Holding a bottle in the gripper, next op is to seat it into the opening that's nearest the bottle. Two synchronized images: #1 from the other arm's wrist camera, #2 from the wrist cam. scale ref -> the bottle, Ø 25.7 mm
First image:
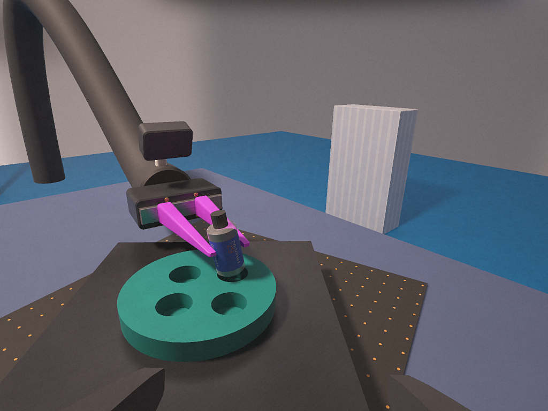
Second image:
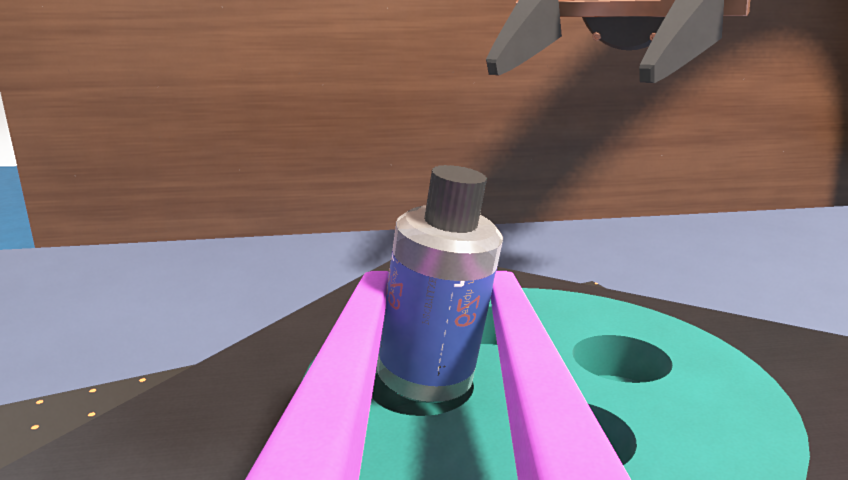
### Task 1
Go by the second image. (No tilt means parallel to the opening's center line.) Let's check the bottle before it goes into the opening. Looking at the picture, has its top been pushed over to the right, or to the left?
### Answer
Right
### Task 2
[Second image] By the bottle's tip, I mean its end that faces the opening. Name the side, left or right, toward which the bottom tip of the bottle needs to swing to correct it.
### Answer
right
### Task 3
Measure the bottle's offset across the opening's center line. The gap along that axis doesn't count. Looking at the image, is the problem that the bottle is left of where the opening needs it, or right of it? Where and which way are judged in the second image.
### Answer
It's right of it.
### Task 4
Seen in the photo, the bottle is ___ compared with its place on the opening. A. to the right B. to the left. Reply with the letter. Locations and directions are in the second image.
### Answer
A
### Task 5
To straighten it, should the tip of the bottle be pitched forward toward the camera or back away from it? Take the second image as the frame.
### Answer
The tip should be pitched forward toward the camera.
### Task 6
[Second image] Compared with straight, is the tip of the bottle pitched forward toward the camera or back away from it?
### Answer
The tip is pitched back away from the camera.
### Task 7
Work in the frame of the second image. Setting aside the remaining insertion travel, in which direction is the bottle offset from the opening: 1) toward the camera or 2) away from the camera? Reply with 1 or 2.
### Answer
1
